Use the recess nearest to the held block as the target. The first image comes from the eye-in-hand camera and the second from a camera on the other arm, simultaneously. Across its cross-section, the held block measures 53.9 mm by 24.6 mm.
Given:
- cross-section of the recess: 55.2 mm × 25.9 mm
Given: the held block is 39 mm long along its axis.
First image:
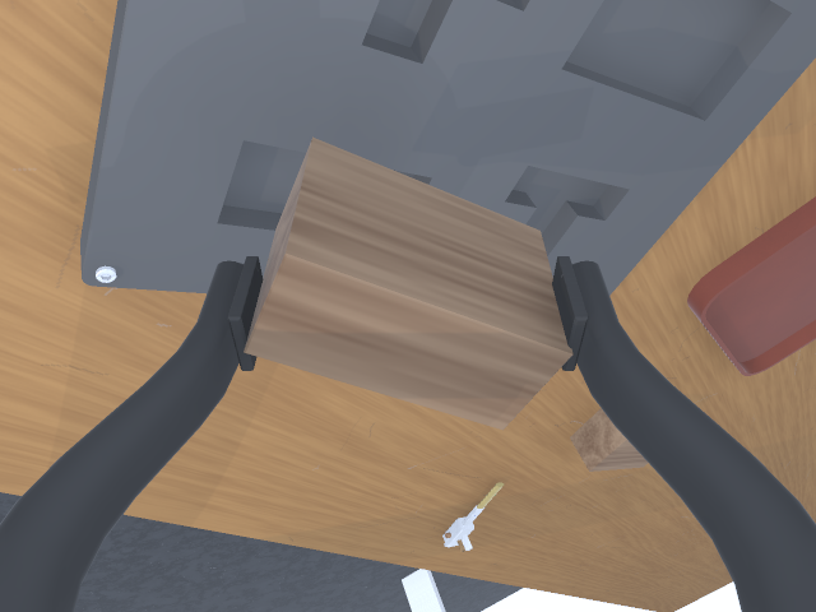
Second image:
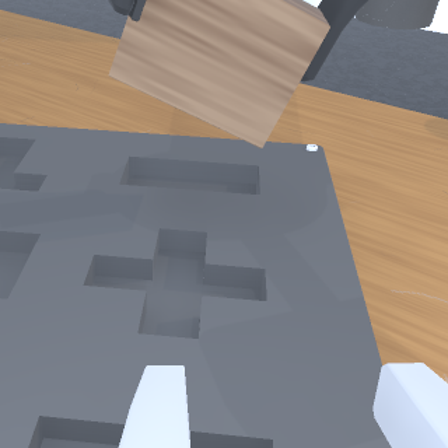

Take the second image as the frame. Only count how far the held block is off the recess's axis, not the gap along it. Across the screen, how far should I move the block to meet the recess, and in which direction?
2.5 mm to the right

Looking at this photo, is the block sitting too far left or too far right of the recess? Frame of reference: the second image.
It's sitting too far left.

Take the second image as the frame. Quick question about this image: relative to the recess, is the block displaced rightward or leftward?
It's displaced leftward.

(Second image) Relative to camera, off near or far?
Near

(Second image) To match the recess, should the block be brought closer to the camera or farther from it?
Farther

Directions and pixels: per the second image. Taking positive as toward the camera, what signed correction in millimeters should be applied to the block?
-19.8 mm

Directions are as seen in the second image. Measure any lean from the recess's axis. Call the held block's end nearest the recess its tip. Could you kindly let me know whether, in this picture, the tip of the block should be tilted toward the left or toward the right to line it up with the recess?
The tip should be tilted toward the right.

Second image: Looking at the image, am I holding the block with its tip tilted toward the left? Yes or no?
Yes

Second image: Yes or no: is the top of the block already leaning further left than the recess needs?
no
